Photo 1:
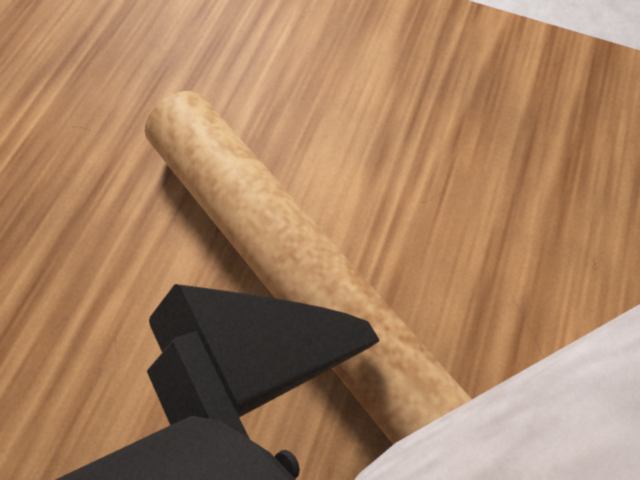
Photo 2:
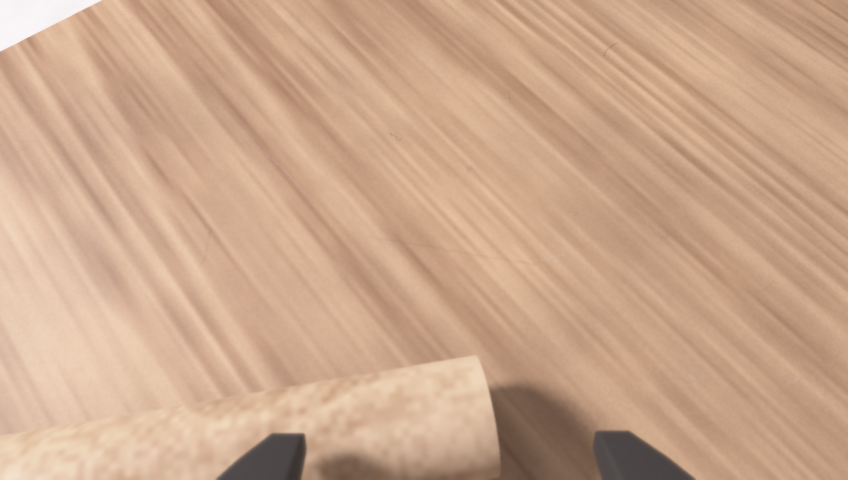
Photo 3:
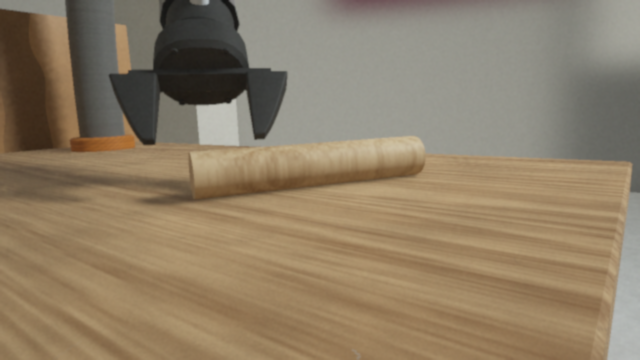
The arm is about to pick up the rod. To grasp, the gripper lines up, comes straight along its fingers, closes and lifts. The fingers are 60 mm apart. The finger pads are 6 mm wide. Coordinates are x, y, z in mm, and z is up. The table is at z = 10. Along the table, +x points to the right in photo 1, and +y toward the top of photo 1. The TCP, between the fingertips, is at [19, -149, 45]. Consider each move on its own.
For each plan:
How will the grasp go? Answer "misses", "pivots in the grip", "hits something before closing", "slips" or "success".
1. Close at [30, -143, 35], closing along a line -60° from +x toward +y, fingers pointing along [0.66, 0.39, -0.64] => hits something before closing
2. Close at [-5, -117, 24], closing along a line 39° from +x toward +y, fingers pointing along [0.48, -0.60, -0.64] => success
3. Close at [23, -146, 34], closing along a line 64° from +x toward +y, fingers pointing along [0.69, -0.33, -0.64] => slips
